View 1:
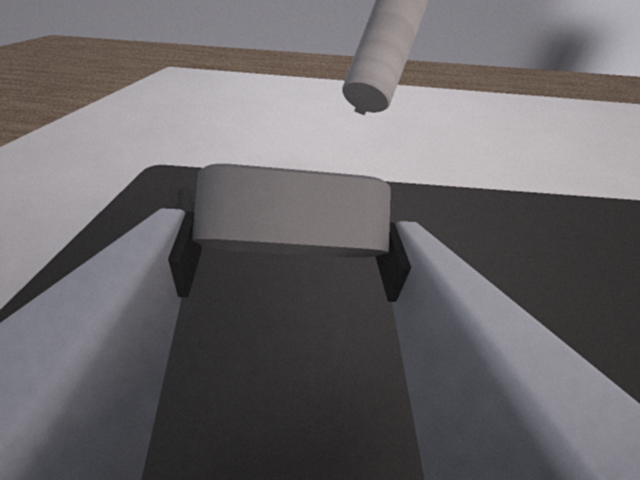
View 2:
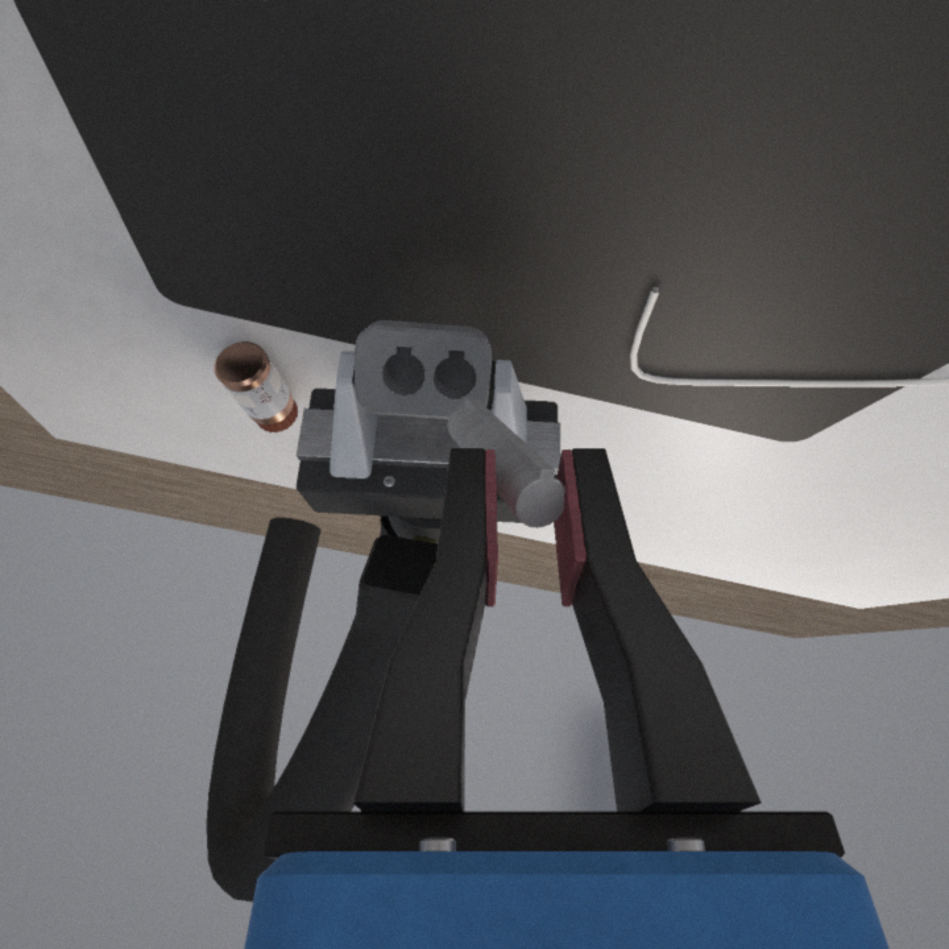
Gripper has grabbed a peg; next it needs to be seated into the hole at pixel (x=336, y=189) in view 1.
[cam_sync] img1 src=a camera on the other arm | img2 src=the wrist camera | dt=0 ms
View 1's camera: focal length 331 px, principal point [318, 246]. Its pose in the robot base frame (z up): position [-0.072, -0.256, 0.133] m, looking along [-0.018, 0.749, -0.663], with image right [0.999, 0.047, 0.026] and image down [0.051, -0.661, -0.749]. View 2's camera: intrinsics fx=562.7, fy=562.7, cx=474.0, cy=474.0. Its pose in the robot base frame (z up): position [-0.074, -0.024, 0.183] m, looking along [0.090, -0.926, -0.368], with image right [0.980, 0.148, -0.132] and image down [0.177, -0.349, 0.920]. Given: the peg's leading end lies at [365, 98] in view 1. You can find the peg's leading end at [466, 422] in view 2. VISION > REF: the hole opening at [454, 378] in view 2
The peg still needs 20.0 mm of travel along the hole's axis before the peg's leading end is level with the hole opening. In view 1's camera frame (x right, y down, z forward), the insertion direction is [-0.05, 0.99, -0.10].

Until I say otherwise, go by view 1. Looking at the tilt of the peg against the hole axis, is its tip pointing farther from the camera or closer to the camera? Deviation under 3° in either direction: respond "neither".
neither

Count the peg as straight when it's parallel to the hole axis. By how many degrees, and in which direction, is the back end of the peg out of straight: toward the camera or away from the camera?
2°, away from the camera

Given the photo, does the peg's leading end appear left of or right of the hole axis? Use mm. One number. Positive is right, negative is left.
6

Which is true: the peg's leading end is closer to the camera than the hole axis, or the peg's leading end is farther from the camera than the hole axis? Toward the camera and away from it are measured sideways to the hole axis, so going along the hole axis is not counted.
closer

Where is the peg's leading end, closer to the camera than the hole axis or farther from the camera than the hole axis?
closer
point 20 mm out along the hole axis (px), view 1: [340, 114]
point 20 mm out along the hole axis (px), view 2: [453, 392]
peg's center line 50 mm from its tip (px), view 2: [534, 495]
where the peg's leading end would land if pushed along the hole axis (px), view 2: [466, 405]
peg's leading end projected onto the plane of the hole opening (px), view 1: [361, 181]
